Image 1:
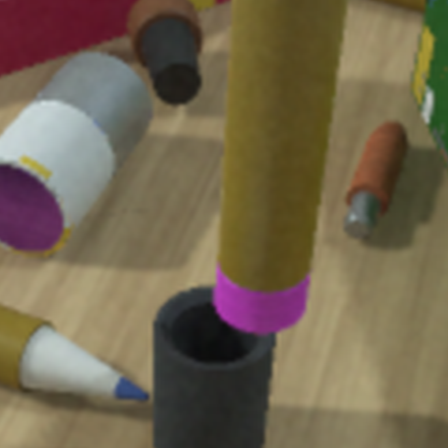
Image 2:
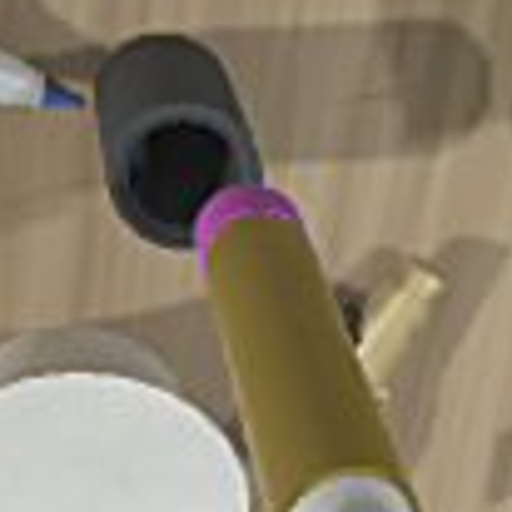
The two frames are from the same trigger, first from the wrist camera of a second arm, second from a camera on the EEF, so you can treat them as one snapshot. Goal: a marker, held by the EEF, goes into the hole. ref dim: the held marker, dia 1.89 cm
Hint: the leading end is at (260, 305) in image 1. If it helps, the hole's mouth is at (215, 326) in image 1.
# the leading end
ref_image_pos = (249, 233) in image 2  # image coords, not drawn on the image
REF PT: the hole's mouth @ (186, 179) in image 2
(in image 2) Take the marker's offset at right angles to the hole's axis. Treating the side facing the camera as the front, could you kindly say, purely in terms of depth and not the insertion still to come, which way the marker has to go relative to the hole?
Toward the front

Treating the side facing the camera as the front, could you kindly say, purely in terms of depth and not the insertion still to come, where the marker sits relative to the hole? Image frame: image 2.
Behind it

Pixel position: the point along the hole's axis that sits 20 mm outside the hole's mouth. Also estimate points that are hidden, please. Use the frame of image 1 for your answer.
(219, 255)

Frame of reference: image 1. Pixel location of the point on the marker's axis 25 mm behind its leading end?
(269, 208)

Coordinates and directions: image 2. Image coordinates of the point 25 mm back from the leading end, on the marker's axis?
(271, 299)

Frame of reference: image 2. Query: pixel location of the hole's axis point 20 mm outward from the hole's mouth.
(199, 227)

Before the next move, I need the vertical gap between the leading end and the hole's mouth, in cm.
1.2 cm

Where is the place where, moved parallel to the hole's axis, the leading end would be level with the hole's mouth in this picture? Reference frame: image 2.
(240, 205)

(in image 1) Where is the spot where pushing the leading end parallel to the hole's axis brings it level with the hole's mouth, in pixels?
(256, 346)
